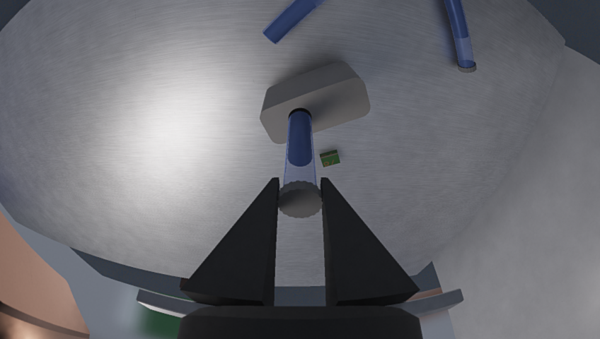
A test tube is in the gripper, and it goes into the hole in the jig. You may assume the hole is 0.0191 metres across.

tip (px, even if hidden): (299, 120)
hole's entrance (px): (300, 118)
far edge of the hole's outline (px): (300, 128)
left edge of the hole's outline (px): (288, 119)
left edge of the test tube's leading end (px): (289, 121)
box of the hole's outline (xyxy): [288, 107, 311, 128]
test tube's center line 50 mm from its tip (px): (299, 159)
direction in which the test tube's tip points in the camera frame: [0.00, -0.65, 0.76]
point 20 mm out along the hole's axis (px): (301, 131)
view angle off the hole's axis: 28.2°
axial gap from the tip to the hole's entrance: 2 mm
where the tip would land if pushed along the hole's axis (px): (299, 119)
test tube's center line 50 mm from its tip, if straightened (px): (302, 159)
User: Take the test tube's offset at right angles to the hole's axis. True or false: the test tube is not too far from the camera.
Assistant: False
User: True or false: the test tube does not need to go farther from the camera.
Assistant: True
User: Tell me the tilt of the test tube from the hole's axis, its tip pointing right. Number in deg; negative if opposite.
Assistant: 2.1
